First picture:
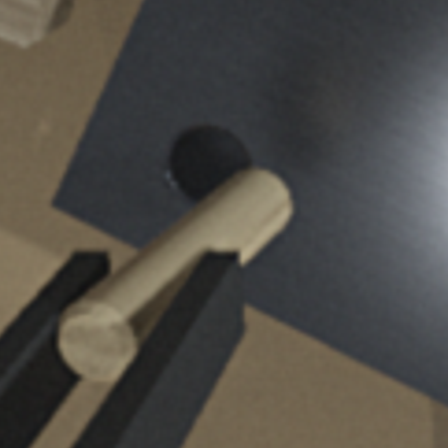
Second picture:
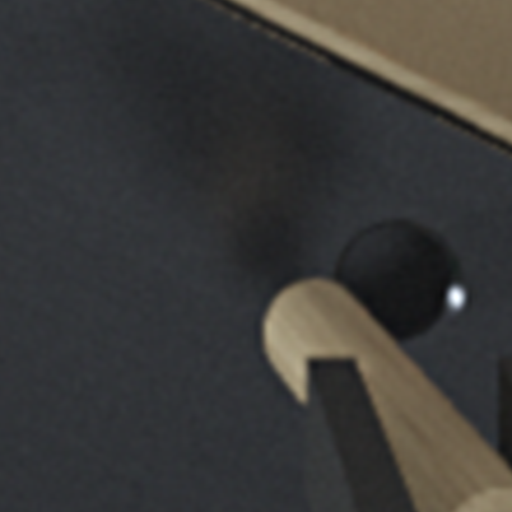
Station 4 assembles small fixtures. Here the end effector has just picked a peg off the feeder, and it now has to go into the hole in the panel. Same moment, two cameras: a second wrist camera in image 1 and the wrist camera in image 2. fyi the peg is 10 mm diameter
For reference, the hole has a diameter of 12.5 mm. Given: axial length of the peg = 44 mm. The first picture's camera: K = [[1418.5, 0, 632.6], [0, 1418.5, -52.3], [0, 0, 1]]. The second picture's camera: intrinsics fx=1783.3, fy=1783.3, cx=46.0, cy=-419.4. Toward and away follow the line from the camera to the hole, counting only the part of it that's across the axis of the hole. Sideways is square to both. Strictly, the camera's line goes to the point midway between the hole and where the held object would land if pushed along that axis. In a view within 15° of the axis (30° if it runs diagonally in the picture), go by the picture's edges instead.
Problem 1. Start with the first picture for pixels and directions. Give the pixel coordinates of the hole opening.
(207, 168)
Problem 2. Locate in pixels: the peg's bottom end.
(261, 199)
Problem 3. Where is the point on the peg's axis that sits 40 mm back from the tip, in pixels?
(108, 330)
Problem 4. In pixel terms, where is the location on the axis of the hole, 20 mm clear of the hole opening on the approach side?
(154, 222)
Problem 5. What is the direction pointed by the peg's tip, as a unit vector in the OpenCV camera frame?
[0.19, -0.22, 0.96]
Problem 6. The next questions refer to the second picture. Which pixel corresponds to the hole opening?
(397, 286)
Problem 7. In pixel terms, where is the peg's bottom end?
(309, 325)
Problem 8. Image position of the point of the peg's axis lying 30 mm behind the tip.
(431, 472)
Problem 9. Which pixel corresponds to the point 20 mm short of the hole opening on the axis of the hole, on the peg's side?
(452, 369)
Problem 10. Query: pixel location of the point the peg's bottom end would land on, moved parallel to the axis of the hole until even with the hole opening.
(288, 285)
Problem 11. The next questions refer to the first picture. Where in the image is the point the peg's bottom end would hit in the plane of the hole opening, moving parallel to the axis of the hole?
(282, 172)
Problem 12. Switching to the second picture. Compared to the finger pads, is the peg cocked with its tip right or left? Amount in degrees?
left, 11°
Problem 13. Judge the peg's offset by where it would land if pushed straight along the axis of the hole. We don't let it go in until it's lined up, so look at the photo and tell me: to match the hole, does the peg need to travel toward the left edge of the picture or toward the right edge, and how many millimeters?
Toward the right edge, 9.9 mm
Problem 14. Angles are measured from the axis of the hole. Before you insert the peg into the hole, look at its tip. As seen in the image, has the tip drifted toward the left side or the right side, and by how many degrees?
The left side, 6 degrees
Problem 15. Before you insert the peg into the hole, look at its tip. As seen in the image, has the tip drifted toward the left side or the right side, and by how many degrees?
The left side, 6 degrees
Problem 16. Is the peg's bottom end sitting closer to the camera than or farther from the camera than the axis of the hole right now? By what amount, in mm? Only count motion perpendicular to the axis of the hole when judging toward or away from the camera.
closer, 6.2 mm
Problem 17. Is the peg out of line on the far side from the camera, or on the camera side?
On the camera side, 6.2 mm.
